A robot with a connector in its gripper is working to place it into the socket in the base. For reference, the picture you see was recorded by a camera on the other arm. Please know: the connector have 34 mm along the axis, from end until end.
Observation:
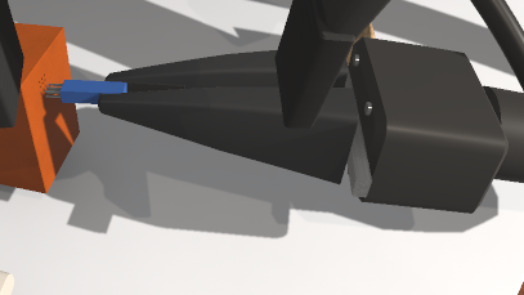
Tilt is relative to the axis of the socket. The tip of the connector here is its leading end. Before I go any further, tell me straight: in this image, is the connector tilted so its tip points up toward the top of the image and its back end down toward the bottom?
No
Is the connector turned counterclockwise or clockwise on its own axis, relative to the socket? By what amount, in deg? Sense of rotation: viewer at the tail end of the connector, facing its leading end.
Can't tell exactly from this view: somewhere between 32 degrees clockwise and 13 degrees counterclockwise. I'd look again from closer, or from another side.
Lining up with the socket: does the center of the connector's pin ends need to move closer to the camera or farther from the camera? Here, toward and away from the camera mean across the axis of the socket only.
closer
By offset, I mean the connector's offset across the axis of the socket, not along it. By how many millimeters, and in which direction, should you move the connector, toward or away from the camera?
2.4 mm toward the camera
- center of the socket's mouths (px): [42, 81]
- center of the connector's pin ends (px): [47, 90]
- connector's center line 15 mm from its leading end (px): [80, 91]
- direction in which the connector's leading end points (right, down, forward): [-0.99, -0.09, 0.12]
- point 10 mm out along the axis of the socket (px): [63, 84]
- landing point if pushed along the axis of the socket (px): [43, 89]
